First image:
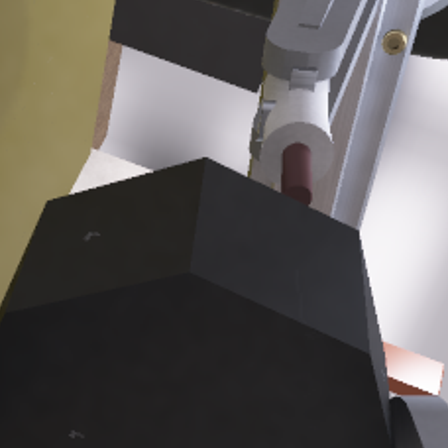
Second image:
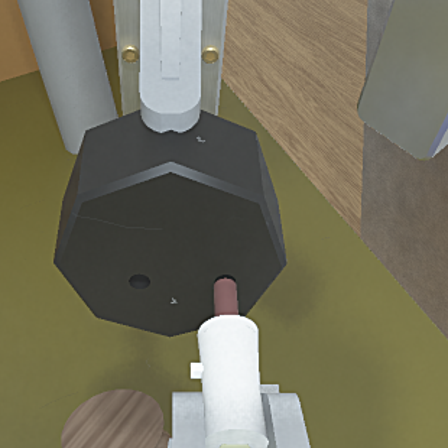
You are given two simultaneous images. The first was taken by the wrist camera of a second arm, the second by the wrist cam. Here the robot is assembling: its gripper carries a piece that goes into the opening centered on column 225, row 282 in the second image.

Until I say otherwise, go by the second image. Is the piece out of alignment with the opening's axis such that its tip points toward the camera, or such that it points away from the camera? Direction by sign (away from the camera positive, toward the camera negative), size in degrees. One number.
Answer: -0.1
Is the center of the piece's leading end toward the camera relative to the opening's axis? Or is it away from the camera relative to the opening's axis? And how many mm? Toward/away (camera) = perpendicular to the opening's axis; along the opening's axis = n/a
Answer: toward, 15.6 mm
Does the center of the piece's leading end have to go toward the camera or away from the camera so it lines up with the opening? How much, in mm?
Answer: away, 15.6 mm
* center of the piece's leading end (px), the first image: (296, 198)
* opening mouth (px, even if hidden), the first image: (158, 246)
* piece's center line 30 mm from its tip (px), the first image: (295, 88)
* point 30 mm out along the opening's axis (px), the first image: (183, 117)
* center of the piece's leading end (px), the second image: (224, 286)
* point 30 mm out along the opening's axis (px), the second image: (233, 408)
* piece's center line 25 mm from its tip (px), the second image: (232, 414)
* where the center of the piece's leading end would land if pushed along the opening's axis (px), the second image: (220, 221)
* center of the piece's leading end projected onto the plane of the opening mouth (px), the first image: (296, 276)
